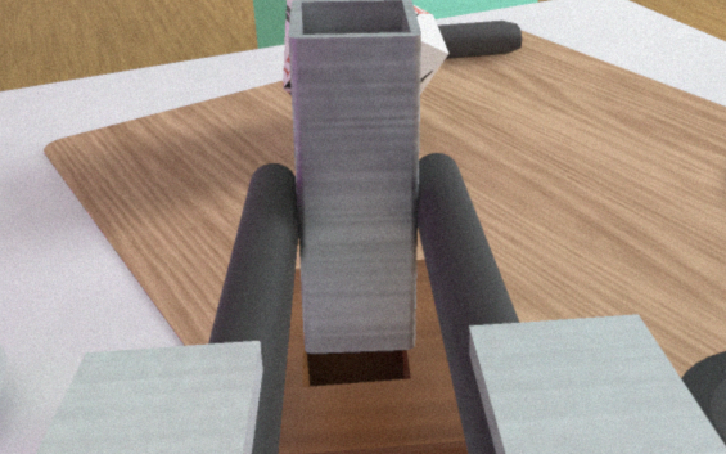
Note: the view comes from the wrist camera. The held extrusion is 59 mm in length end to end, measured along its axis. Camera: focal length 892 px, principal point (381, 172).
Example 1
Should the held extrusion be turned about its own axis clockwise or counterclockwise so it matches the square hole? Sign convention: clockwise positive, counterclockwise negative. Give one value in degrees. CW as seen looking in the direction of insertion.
-1
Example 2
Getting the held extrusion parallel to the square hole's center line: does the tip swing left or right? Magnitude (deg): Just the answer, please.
Right, 2°
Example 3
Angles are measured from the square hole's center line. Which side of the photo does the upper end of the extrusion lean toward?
The right.
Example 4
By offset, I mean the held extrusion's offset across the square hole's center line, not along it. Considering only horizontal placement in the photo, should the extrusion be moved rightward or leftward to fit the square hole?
It should be moved leftward.
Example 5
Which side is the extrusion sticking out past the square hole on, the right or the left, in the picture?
right
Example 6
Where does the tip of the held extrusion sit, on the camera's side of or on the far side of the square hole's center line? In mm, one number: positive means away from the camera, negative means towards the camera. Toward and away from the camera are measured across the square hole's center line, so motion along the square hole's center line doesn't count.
-5.9
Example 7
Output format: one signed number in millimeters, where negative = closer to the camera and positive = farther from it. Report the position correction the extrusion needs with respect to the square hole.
5.9
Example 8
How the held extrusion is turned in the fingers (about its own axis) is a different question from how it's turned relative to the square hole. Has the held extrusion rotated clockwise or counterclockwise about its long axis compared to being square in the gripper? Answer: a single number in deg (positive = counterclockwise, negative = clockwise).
0
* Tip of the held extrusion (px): (358, 317)
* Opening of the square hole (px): (354, 348)
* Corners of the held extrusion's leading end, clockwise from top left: (306, 288), (406, 285), (416, 349), (304, 353)
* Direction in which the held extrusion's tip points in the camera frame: [0.00, 0.89, 0.46]
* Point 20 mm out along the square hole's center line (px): (348, 264)
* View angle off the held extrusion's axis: 53°
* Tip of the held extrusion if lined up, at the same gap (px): (351, 299)
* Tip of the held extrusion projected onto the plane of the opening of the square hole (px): (361, 367)
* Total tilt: 2°
